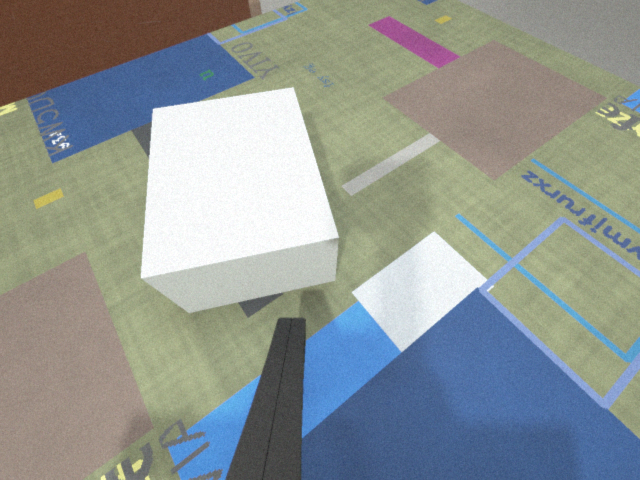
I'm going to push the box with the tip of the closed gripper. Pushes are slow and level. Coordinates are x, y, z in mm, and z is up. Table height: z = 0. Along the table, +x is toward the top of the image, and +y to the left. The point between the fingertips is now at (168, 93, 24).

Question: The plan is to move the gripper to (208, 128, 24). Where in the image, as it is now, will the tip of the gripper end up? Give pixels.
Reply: (203, 218)

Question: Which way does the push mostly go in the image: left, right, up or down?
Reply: up

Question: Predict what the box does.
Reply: It slides, and turns clockwise by about 20° (seen from above).
